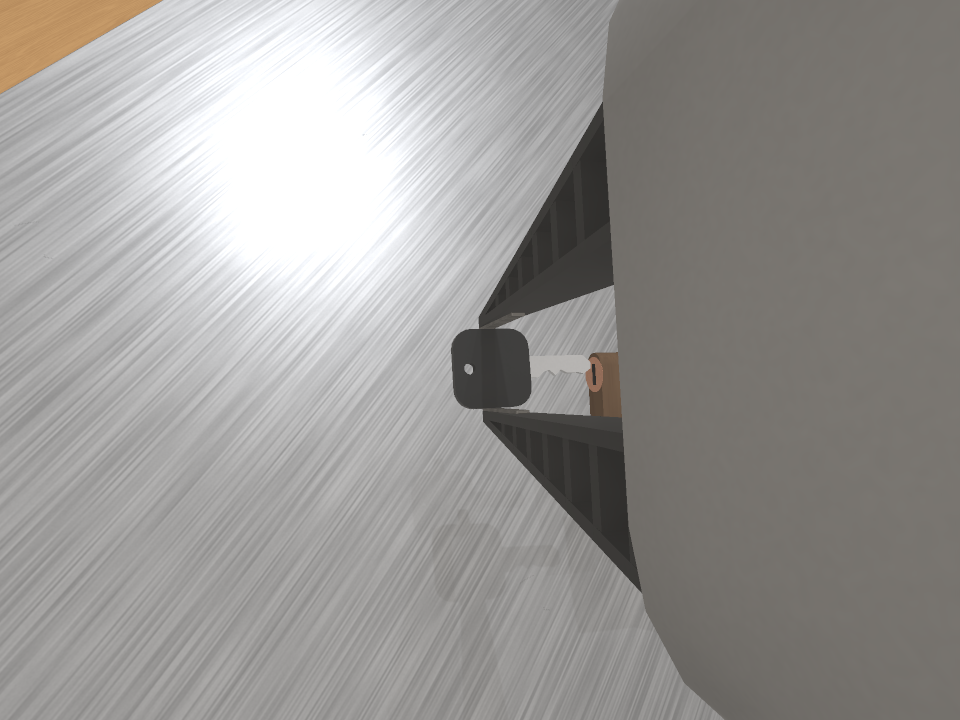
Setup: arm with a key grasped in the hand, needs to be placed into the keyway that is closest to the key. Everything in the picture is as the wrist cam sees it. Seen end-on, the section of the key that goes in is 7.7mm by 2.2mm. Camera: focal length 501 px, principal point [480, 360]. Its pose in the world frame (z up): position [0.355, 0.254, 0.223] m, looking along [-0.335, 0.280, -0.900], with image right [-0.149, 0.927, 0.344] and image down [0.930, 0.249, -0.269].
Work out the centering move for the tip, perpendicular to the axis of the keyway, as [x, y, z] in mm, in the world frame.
[1.7, 1.1, -7.4]
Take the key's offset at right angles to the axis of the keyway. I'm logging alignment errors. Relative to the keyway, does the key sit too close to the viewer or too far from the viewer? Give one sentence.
It sits too close to the viewer.
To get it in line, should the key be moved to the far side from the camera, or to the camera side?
To the far side from the camera, 6.8 mm.
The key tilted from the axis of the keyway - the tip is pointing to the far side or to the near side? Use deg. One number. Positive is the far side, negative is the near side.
0.0
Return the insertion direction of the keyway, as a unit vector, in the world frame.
[-0.26, 0.96, 0.08]
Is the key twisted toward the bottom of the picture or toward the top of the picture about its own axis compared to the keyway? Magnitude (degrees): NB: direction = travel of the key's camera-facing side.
Up, 4.3 degrees
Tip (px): [589, 365]
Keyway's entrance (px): [594, 374]
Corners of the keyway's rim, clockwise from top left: [591, 364], [595, 363], [596, 384], [592, 385]
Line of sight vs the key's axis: 61.4 degrees
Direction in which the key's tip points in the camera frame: [0.96, -0.03, 0.28]
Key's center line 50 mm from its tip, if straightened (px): [458, 369]
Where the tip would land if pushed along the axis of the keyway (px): [602, 364]
